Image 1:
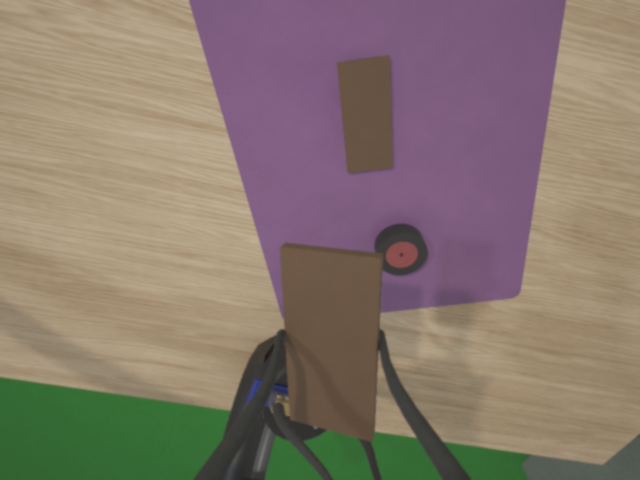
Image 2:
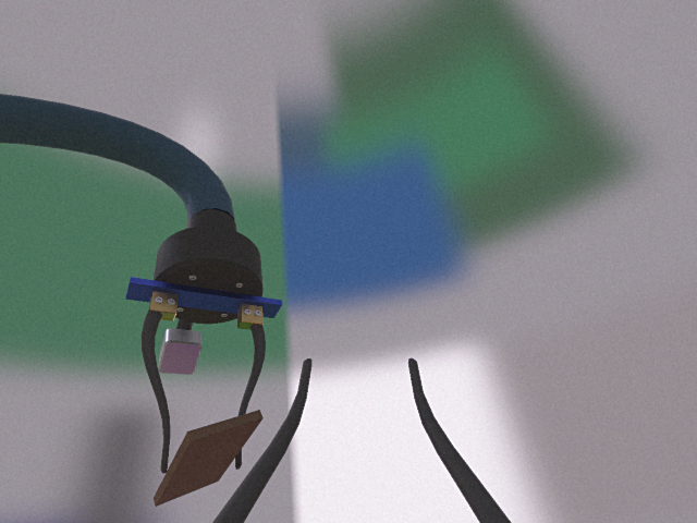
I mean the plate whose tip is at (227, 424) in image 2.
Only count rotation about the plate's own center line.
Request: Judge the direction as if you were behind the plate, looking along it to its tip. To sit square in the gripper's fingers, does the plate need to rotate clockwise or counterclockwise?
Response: counterclockwise
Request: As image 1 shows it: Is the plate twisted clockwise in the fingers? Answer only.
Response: yes
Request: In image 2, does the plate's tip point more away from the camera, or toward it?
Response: toward
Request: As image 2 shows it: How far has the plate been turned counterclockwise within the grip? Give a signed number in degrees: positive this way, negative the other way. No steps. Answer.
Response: 17.6
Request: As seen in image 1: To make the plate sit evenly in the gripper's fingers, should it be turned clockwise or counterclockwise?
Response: counterclockwise
